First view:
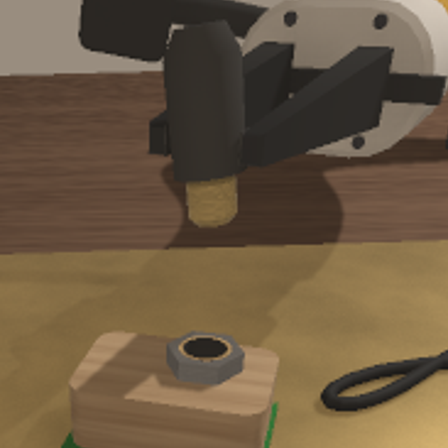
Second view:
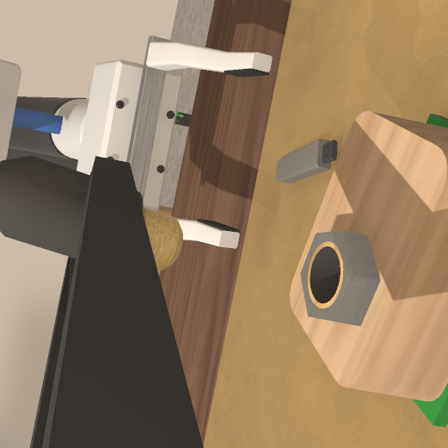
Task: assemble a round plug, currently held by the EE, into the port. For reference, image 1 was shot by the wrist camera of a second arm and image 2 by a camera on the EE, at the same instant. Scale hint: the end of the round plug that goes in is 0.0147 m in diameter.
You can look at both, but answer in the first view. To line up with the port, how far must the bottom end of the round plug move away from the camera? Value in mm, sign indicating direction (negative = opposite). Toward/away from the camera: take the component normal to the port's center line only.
0.0
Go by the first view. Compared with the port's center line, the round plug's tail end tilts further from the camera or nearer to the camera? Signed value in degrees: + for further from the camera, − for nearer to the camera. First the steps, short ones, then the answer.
If it were straight, the round plug would be seen about 72° from end-on
It's seen about 76° from end-on
Its tail end leans 76 - 72 = 4° further from the camera, so its tip points nearer to the camera
Answer: +4
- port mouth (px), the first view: [205, 348]
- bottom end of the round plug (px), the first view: [213, 222]
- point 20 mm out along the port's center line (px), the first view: [209, 292]
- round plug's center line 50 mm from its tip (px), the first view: [199, 27]
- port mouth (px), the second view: [324, 274]
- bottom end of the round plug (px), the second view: [174, 246]
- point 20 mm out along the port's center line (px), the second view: [254, 261]
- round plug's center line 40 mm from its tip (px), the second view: [32, 200]
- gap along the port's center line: 42.6 mm
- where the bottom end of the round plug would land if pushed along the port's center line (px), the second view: [324, 274]
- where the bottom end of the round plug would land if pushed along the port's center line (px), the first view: [205, 348]
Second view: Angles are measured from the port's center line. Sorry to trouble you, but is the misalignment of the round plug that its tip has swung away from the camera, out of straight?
Yes
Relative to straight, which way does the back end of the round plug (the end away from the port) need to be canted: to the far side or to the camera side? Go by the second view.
Far side
